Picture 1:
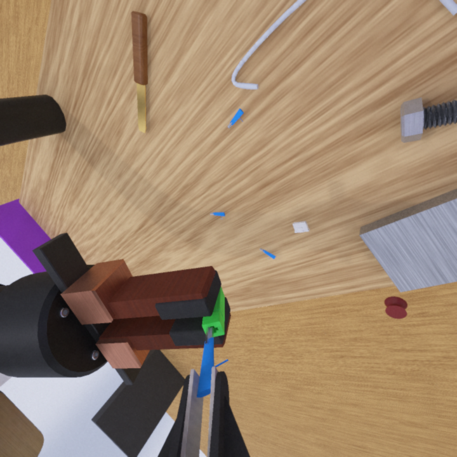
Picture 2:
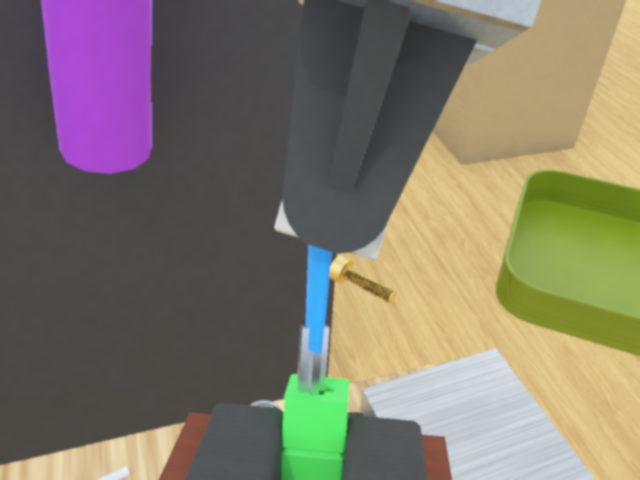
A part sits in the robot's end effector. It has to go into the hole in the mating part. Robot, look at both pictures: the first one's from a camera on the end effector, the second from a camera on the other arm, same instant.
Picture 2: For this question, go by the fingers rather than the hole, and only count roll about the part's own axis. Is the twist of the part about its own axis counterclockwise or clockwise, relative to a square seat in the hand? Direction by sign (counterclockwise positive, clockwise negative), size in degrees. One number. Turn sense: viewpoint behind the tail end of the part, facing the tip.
+25
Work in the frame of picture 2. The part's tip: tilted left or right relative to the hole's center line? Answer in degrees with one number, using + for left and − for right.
0
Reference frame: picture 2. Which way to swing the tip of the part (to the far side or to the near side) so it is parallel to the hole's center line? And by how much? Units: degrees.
0 degrees
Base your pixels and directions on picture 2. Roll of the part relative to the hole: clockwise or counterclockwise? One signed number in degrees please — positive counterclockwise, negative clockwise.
+22
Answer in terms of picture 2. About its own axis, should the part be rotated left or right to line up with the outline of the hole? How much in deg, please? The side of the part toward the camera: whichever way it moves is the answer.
Left, 22 degrees
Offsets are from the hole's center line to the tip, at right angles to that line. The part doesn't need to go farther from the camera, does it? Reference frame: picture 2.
Yes, it does.
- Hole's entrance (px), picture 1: (213, 329)
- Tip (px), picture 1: (210, 329)
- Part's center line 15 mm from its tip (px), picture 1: (207, 358)
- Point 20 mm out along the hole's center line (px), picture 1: (211, 370)
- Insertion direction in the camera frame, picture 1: [-0.01, -0.40, 0.92]
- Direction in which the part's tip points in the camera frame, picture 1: [-0.01, -0.40, 0.92]
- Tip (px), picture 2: (310, 389)
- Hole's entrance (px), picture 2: (318, 388)
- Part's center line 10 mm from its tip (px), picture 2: (315, 320)
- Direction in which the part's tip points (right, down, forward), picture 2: [-0.06, 0.99, 0.15]
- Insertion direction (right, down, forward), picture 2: [-0.06, 0.99, 0.15]
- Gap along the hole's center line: 0.2 mm
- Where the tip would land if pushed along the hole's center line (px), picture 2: (310, 390)
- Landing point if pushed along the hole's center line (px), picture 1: (210, 328)
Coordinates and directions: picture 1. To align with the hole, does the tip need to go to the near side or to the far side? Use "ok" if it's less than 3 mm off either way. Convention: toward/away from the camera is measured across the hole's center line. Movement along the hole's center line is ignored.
ok
